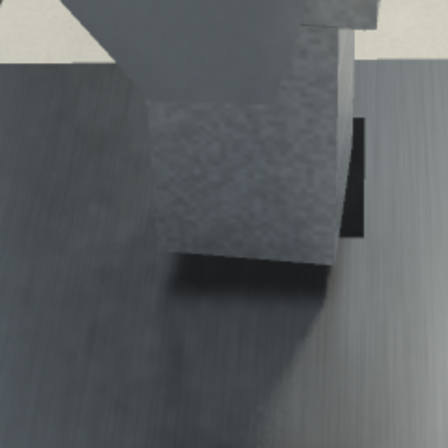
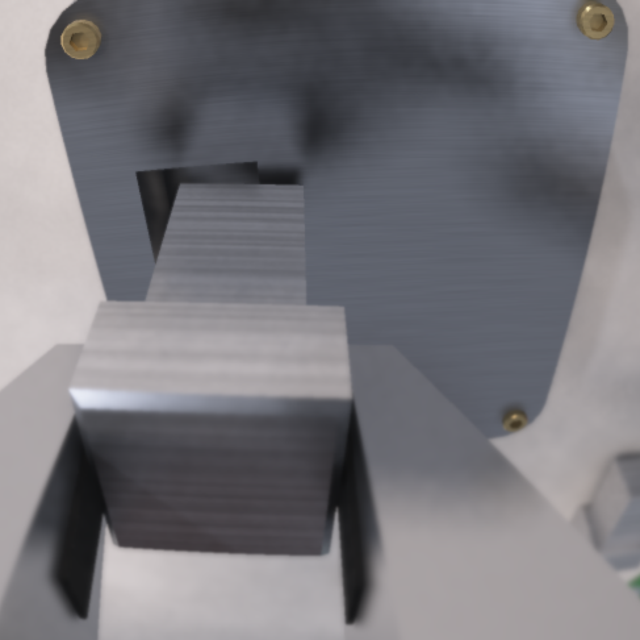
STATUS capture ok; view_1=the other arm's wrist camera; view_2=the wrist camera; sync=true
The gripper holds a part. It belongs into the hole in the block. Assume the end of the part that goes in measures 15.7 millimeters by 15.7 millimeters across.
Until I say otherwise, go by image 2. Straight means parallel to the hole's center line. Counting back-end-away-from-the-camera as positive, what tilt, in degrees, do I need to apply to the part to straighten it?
2 degrees

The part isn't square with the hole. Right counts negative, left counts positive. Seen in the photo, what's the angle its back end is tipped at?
2°

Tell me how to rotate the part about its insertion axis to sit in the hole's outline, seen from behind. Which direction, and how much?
Counterclockwise, 5 degrees

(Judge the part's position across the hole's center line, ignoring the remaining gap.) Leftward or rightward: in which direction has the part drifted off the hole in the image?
Rightward
